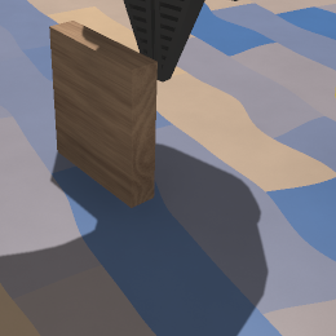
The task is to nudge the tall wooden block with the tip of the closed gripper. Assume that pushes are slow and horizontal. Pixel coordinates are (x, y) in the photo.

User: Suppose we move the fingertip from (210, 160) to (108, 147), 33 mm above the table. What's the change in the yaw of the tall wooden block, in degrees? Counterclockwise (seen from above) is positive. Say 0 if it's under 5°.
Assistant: -32
